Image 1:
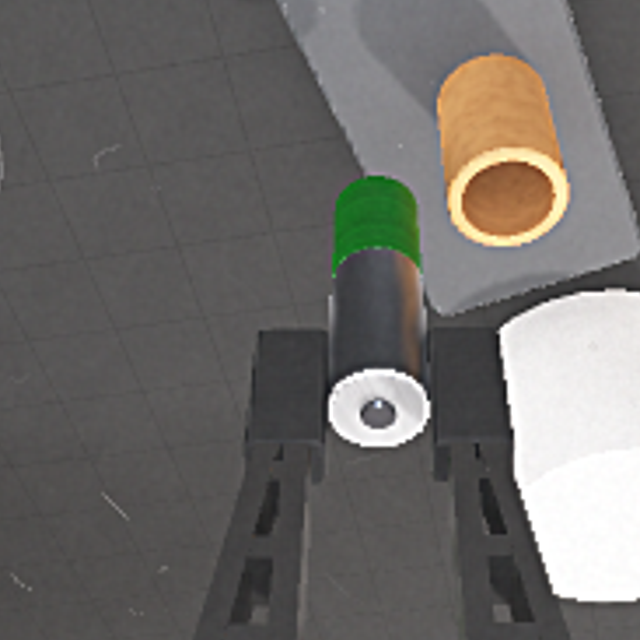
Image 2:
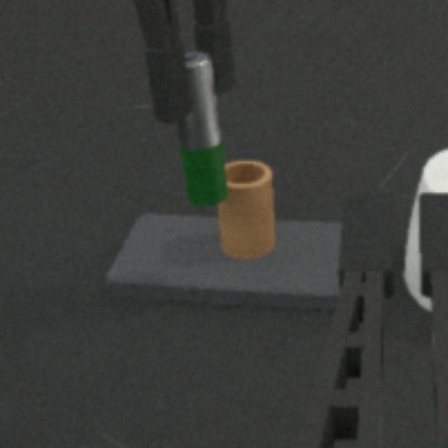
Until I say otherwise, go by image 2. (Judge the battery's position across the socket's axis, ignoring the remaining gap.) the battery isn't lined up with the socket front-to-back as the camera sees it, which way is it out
forward, toward the camera
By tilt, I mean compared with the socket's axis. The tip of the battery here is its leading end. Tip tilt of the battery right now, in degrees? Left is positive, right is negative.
-4°
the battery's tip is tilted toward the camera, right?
yes
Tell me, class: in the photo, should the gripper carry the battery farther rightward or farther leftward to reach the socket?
It should carry it farther rightward.
